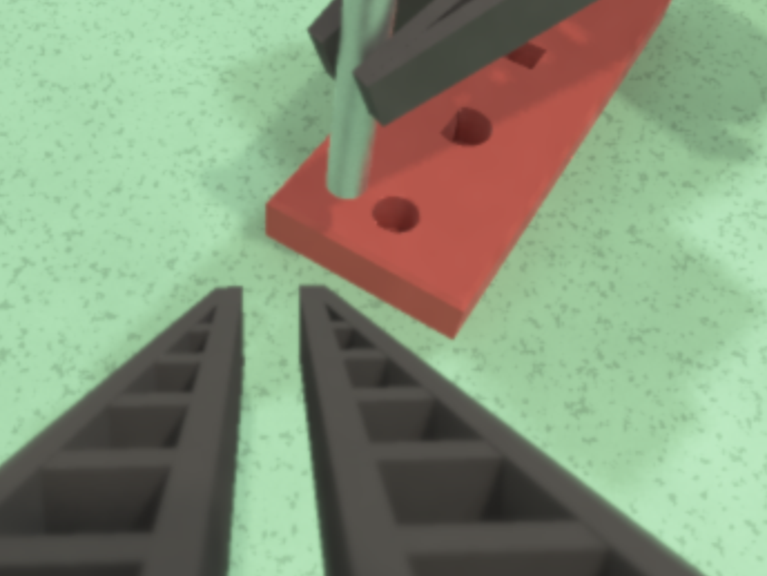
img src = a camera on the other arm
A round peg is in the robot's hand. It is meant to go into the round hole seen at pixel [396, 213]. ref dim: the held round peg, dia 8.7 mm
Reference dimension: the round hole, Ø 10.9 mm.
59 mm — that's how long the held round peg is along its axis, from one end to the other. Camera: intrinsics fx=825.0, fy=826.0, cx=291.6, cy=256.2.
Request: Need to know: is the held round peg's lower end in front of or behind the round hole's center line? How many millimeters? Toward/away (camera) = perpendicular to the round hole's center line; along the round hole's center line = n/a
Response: in front, 10 mm

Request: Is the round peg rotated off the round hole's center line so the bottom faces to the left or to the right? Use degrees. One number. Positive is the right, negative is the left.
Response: 0

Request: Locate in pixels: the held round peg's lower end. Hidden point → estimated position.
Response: (347,182)

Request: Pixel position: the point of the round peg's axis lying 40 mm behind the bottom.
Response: (367,24)

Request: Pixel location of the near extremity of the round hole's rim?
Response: (393,231)

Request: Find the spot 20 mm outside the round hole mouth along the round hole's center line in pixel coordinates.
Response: (408,153)

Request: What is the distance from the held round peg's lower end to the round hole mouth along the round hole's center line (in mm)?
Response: 19 mm

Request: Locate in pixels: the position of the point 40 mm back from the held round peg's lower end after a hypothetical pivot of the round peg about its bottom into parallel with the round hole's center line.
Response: (367,24)

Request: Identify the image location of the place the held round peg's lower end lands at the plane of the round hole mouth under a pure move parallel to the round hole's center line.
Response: (340,239)

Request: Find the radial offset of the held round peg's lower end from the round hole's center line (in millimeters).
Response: 15 mm
